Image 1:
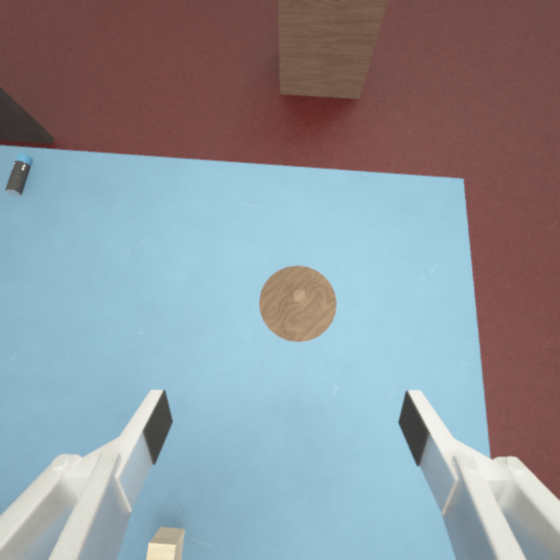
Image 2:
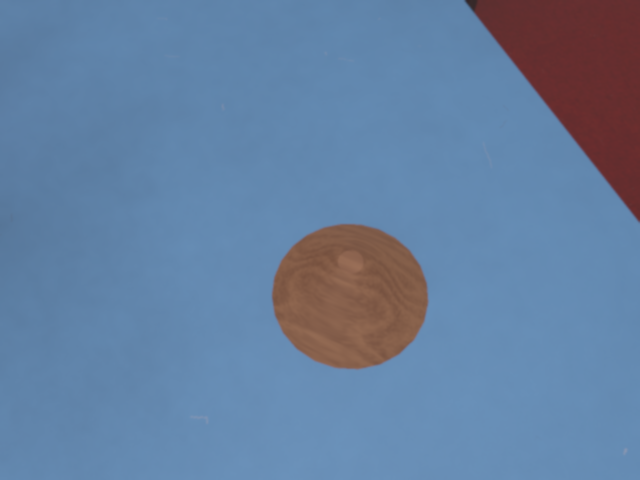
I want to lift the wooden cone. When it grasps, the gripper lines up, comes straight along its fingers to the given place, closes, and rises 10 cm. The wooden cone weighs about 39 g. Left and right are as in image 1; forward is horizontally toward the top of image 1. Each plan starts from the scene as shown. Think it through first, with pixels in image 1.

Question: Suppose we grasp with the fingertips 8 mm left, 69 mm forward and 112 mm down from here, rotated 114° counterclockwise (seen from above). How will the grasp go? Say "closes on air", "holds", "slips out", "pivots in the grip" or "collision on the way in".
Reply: Open fingertips: [254, 254] and [300, 358]
Their height above the table: 34 mm
Way in: clear.
Between the pads: nothing. They close 3 mm to the side of it.
Answer: closes on air

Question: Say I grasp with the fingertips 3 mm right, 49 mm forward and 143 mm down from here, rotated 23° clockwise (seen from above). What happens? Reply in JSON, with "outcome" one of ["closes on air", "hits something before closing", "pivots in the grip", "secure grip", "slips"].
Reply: Open fingertips: [240, 308] and [337, 350]
Their height above the table: 3 mm
Way in: a finger hits the table at [235, 317].
Answer: {"outcome": "hits something before closing"}

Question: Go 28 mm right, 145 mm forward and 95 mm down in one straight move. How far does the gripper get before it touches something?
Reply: Path of the gripper's tip: [284, 406] to [313, 220]
Height above the table: 146 mm to 51 mm
Nothing is in the way.
Answer: All the way
